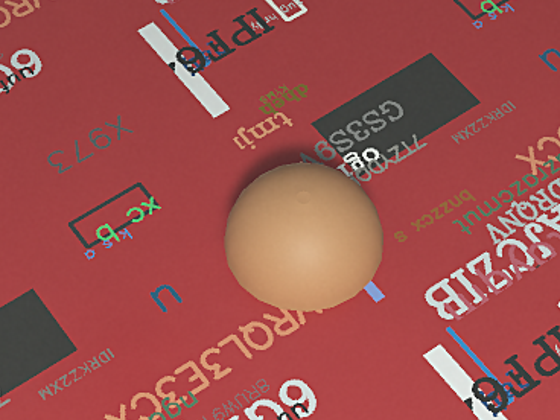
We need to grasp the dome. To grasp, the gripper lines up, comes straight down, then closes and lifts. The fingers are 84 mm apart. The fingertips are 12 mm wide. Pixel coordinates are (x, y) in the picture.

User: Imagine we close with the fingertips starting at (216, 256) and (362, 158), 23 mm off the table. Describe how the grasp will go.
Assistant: It slips out of the fingers as they lift.
